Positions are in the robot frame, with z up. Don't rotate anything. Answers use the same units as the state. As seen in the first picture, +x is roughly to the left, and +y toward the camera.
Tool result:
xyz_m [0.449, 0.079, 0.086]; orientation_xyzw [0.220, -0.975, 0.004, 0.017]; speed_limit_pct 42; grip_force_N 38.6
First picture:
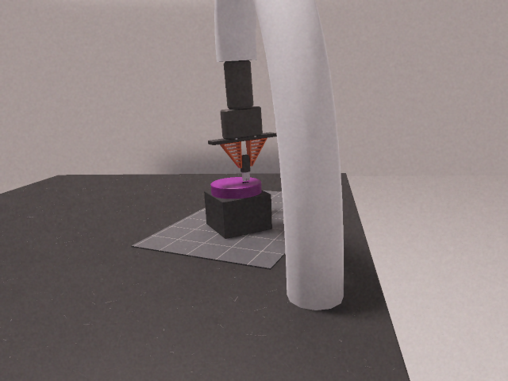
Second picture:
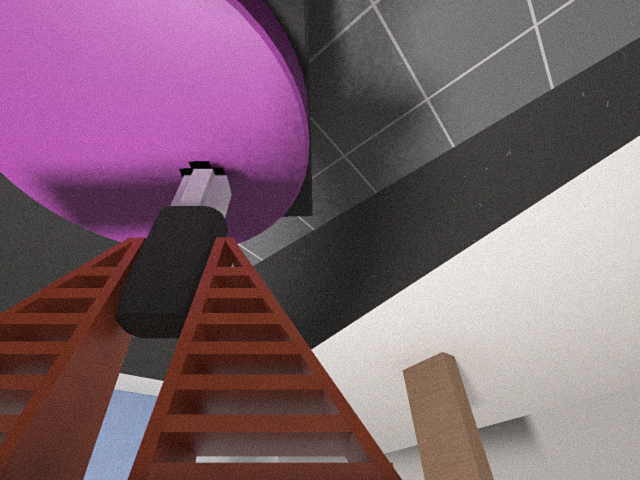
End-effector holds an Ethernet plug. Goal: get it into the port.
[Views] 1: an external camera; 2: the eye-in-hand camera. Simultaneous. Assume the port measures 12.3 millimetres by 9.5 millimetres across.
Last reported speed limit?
42%
